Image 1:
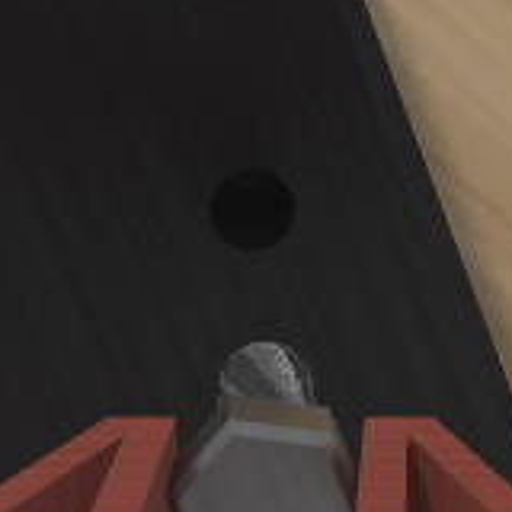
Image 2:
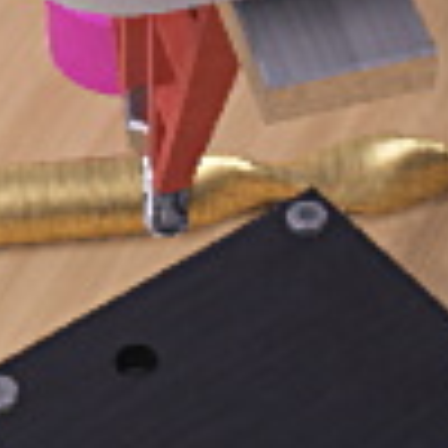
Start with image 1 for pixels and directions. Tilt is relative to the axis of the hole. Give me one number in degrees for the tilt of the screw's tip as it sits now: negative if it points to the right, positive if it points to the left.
-2°
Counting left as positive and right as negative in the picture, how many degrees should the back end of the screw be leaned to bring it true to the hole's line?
-2°
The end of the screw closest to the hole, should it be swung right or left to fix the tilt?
It should be swung left.
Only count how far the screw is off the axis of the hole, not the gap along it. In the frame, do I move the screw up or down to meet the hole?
up
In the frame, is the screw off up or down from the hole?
down
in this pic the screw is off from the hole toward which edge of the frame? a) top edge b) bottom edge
b
